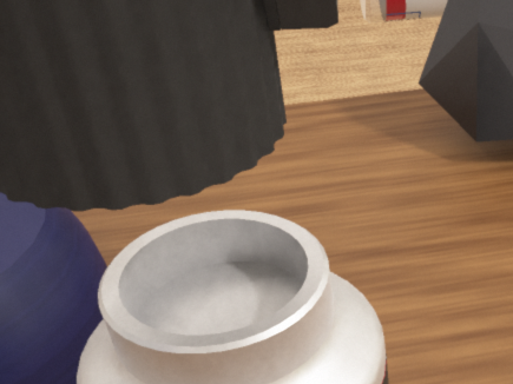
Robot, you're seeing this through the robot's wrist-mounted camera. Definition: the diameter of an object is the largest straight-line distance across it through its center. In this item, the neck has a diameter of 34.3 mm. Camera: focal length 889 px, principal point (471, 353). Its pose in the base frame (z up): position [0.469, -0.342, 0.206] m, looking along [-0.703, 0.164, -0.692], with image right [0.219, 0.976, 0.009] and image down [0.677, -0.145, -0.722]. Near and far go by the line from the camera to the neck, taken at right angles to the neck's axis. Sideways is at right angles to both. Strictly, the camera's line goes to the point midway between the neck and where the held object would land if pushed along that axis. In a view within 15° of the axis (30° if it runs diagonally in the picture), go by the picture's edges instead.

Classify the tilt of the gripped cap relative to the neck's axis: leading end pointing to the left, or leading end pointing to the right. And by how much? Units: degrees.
Left, 1.0 deg
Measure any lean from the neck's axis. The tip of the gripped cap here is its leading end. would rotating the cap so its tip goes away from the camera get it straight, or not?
yes
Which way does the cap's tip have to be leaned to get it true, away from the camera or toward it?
Away
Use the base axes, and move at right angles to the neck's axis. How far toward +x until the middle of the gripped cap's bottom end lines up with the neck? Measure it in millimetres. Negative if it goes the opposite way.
1
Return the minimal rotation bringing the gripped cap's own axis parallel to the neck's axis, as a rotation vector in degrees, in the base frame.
[1, 4, 0]
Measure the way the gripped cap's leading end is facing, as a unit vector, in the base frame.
[0.06, -0.01, -1.00]
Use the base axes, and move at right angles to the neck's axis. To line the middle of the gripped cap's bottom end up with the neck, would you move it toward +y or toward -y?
+y
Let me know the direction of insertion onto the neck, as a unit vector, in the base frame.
[0.00, 0.00, -1.00]
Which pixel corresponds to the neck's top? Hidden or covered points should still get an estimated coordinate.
(214, 272)
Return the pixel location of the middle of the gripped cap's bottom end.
(134, 132)
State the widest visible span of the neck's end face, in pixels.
224 px
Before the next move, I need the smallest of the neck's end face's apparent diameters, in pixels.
132 px
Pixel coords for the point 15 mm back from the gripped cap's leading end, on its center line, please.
(104, 18)
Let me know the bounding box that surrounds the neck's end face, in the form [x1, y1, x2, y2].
[101, 210, 323, 346]
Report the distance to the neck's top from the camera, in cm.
14.1 cm
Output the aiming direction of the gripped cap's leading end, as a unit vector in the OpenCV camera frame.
[0.00, 0.76, 0.65]
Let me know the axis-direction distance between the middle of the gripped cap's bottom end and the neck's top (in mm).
24 mm
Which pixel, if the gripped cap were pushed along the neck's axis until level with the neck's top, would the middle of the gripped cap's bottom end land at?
(174, 274)
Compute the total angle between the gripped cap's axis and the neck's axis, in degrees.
3.6 deg
